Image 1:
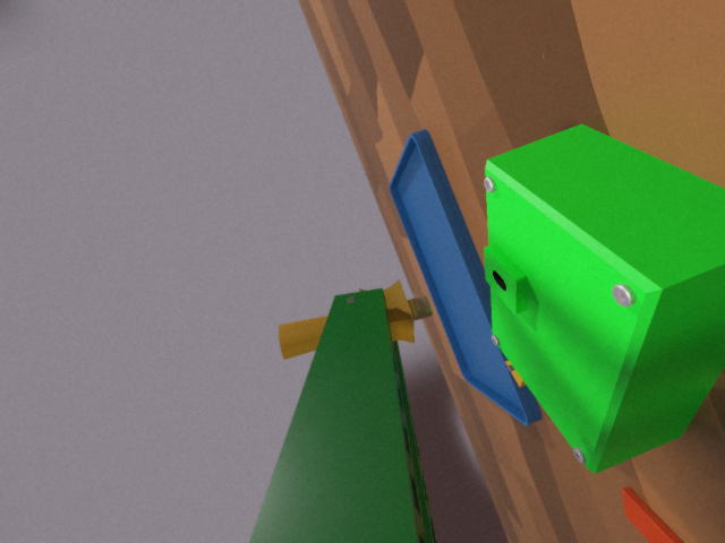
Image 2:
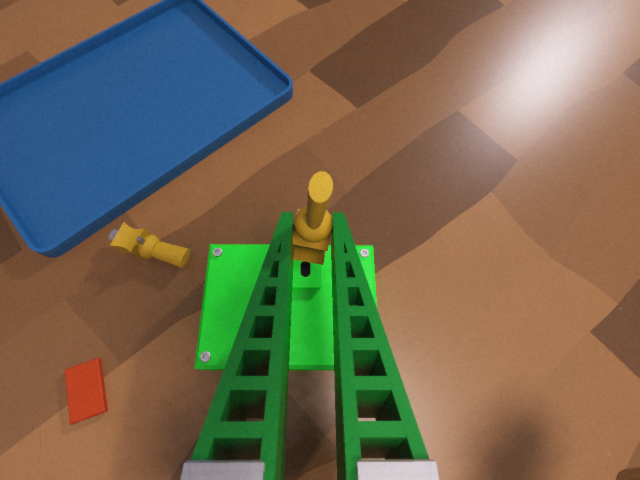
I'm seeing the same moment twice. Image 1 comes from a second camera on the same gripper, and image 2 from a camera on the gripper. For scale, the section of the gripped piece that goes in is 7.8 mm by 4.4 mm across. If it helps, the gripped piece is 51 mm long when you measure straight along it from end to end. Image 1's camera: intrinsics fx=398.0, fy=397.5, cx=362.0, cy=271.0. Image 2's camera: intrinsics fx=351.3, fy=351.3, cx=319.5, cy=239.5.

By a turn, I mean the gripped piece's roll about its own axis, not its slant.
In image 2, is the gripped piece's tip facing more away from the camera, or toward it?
away
